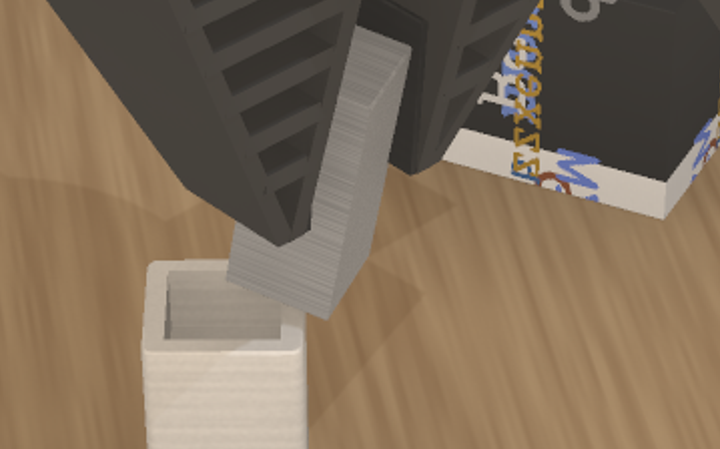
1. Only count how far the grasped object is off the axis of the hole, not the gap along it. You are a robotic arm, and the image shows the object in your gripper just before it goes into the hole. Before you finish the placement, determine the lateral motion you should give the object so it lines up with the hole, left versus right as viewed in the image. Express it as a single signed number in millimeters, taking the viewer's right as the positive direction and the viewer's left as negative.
-9.5 mm
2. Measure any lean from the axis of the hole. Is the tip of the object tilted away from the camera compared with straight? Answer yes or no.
yes
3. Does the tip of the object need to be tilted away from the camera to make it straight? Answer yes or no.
no
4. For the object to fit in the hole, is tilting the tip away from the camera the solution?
No
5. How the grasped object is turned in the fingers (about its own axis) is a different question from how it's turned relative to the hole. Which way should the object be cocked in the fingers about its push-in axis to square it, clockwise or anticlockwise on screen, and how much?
clockwise, 23°
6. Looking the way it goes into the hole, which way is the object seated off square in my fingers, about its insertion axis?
Counterclockwise
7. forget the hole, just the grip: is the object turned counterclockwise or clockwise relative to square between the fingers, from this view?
counterclockwise
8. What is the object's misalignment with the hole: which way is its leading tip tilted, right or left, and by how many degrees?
Left, 9 degrees
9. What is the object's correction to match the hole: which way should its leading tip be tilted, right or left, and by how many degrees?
Right, 9 degrees
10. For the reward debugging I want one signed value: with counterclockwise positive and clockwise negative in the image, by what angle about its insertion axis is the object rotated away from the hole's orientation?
-22°
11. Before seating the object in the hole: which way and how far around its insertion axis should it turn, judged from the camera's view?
counterclockwise 22°
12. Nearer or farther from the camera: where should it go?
nearer
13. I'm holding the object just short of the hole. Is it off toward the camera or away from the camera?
It's off away from the camera.
